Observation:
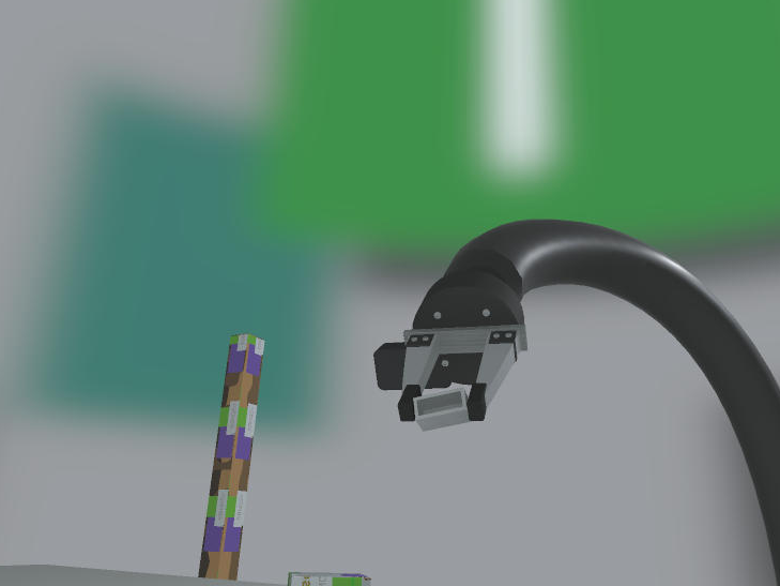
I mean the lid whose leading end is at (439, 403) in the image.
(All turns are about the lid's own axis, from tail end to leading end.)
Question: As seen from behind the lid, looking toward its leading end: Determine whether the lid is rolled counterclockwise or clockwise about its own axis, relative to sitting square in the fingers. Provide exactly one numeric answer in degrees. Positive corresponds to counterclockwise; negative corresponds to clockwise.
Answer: -12
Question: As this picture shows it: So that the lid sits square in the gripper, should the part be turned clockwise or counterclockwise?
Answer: clockwise
